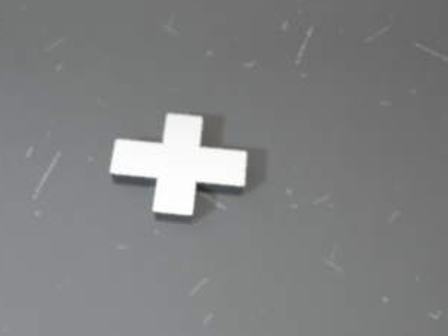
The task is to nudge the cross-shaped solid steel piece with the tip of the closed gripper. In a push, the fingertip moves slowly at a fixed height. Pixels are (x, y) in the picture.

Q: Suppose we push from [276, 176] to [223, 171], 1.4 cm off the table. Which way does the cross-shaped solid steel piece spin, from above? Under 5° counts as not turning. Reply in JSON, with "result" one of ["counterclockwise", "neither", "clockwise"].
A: {"result": "neither"}
